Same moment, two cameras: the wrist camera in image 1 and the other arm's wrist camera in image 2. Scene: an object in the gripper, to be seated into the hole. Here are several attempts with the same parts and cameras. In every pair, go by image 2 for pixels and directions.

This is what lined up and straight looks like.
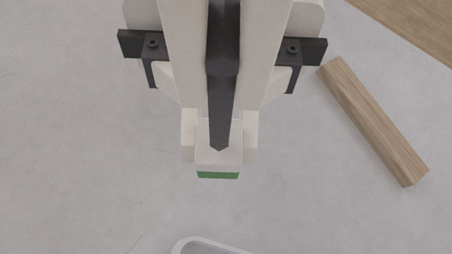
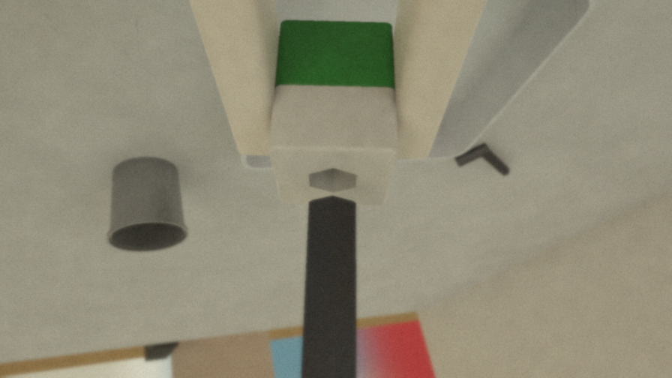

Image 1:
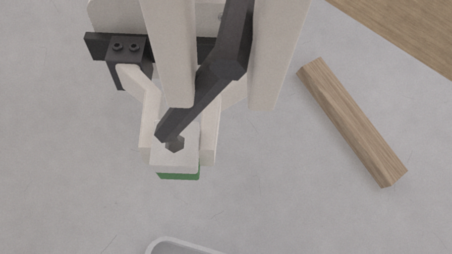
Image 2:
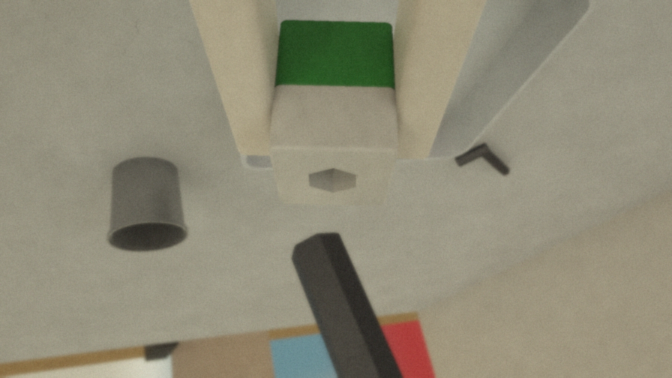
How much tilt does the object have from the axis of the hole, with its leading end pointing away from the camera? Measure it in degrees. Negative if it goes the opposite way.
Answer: +1.3
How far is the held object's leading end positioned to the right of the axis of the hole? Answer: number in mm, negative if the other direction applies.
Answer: -2.6
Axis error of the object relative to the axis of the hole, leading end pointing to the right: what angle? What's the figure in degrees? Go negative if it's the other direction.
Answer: -23.6
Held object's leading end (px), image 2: (313, 243)

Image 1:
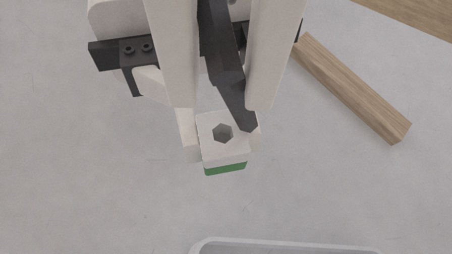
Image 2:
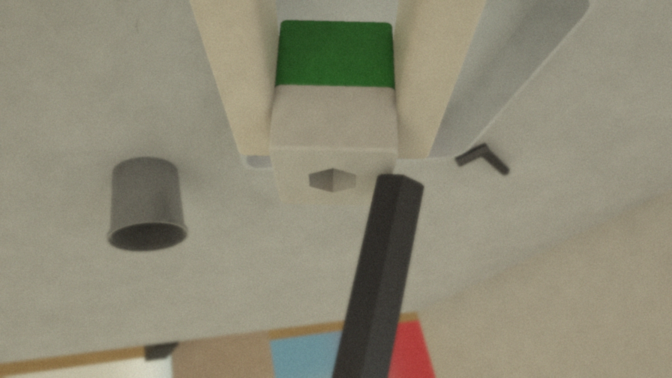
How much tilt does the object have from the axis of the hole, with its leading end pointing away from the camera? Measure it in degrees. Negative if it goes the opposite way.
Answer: -4.7
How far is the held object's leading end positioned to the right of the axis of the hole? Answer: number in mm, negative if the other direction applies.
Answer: +10.2
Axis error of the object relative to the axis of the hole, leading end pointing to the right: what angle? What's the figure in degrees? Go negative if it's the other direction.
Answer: +13.0
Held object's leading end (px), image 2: (399, 182)

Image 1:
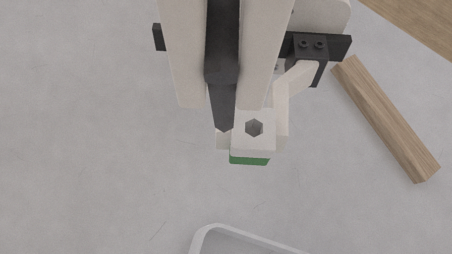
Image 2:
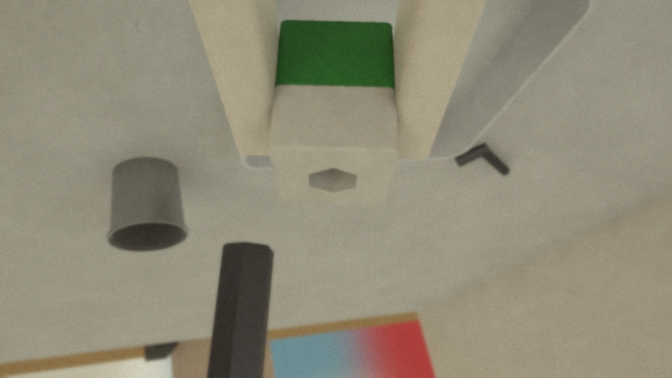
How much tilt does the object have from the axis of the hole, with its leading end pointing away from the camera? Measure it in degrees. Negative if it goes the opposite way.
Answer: -8.5
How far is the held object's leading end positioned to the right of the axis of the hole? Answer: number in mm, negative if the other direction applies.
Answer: -12.1
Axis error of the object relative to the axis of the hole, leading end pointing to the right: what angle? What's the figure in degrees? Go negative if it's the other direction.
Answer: +1.0
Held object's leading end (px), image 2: (249, 246)

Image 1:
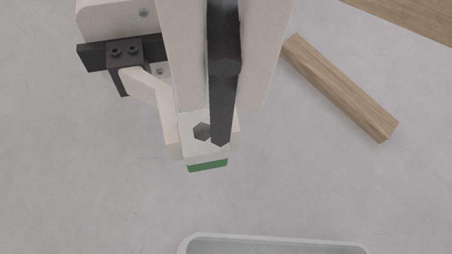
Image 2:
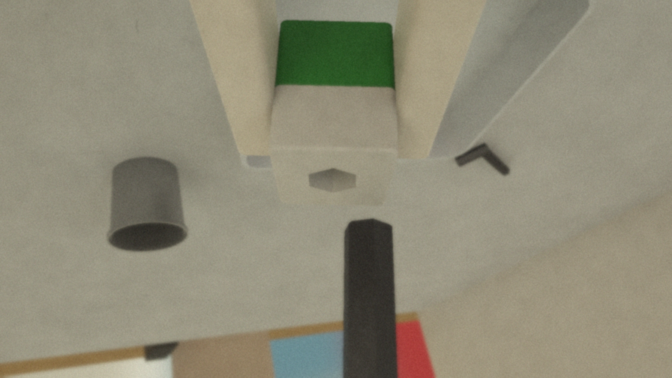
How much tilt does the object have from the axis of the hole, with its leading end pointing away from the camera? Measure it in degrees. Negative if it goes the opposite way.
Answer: 0.0
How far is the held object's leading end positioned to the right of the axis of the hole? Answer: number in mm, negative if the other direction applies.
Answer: +5.6
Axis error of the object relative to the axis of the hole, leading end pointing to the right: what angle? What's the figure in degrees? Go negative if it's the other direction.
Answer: 0.0
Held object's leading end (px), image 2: (367, 226)

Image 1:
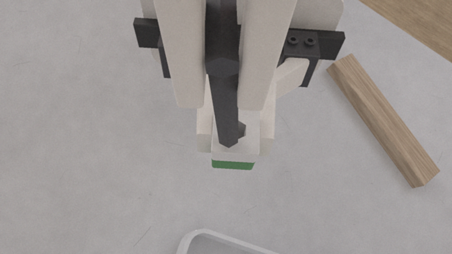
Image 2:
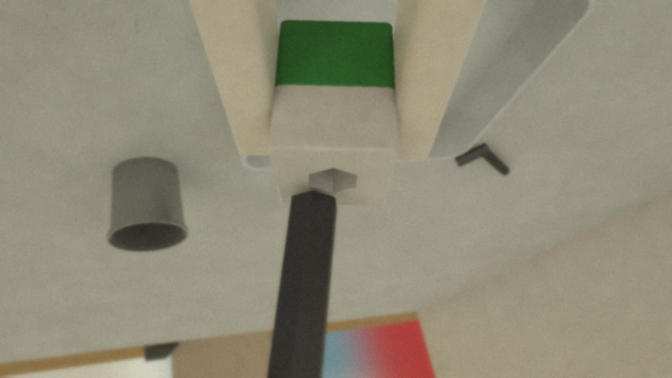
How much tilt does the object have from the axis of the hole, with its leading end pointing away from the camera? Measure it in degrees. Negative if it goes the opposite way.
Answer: +0.2
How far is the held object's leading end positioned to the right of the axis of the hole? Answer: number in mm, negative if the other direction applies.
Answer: -2.7
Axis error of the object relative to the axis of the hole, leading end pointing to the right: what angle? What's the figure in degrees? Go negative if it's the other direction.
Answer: +3.8
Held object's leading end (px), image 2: (315, 199)
